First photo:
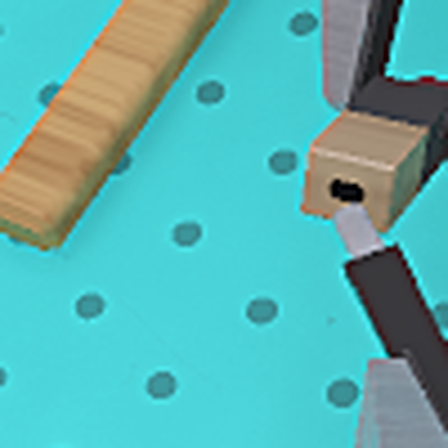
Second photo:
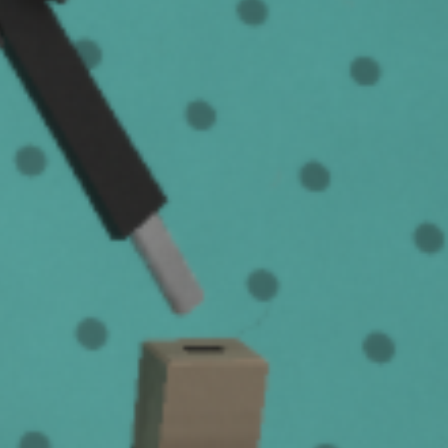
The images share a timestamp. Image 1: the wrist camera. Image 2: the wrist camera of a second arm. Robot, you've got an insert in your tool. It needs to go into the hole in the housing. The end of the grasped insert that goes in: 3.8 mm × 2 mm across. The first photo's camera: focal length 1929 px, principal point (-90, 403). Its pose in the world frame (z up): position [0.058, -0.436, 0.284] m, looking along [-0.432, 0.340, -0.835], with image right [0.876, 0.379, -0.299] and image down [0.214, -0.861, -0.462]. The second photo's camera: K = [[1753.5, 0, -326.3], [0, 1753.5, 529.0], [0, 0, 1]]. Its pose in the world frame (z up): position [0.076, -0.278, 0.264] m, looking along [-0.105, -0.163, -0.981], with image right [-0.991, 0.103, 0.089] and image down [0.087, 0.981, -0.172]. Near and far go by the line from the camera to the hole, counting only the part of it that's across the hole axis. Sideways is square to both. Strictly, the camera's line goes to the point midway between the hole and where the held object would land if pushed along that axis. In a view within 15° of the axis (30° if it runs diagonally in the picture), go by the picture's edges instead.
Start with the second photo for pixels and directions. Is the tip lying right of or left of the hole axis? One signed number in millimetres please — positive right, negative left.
-1.7
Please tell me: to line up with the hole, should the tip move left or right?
right
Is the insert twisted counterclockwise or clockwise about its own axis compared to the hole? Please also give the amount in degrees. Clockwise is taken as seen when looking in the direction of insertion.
Hard to tell from this view: somewhere between 2 degrees clockwise and 34 degrees counterclockwise. A closer look or another angle would help.
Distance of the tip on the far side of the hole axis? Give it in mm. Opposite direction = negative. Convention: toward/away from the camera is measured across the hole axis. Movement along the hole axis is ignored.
-0.5
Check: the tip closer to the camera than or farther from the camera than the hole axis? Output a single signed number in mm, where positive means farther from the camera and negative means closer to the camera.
-0.5
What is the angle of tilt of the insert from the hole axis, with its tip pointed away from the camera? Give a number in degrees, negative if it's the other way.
12
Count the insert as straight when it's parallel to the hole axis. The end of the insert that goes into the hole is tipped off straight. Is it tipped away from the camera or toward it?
away
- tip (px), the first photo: (347, 212)
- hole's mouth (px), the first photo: (346, 191)
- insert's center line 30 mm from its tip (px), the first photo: (422, 359)
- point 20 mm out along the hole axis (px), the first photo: (282, 266)
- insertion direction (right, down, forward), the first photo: [0.51, -0.48, 0.72]
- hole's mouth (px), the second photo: (204, 349)
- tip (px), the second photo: (190, 306)
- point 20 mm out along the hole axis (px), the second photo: (225, 154)
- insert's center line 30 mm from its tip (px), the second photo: (44, 59)
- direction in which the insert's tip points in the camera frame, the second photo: [0.57, 0.76, 0.33]
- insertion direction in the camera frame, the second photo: [0.01, 0.93, 0.38]
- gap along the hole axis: 4.5 mm
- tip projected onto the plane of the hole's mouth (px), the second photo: (186, 349)
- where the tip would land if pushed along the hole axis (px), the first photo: (361, 196)
